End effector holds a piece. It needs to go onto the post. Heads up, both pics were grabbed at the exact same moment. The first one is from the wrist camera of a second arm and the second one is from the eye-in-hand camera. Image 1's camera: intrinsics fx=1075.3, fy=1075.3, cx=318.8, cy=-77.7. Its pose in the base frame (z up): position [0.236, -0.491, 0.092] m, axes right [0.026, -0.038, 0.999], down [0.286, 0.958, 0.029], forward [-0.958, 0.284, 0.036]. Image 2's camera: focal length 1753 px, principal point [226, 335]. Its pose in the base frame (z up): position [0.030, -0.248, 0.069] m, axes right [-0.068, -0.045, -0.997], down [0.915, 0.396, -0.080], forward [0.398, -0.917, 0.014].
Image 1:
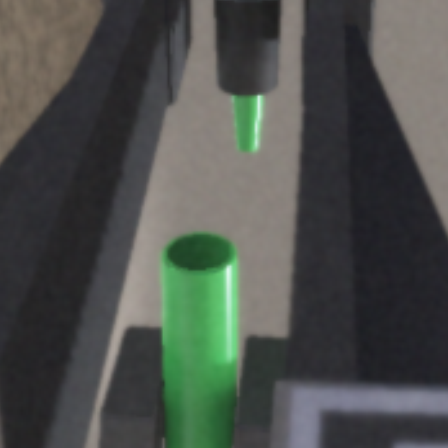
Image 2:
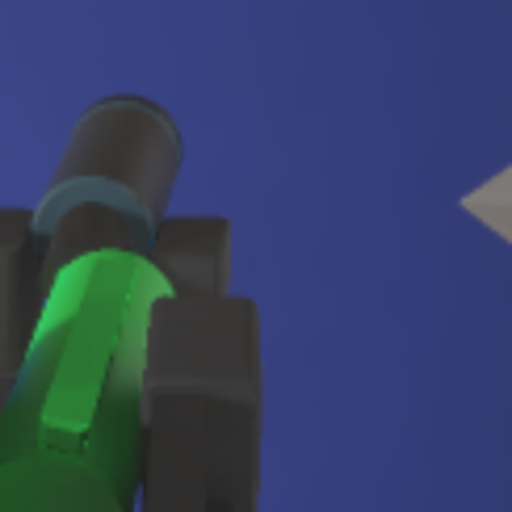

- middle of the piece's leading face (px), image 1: [199, 251]
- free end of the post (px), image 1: [247, 147]
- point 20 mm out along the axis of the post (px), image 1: [246, 274]
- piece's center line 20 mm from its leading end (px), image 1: [200, 361]
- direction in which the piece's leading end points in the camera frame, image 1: [0.02, -0.96, -0.28]
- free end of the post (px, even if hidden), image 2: [64, 315]
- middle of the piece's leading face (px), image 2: [113, 308]
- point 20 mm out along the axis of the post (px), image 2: [34, 395]
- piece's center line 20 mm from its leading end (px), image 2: [84, 402]
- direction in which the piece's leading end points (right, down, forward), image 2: [0.06, -0.39, 0.92]
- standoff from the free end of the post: 24.0 mm
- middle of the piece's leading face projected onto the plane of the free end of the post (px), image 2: [141, 220]
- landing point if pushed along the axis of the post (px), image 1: [197, 109]
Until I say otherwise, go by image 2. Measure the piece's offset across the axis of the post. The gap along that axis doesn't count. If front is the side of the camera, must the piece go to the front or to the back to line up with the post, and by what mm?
To the back, 13.1 mm.
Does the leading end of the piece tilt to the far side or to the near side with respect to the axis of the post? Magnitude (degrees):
0.0°
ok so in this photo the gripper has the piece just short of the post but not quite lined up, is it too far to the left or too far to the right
too far to the right
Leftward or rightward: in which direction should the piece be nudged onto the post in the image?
Leftward
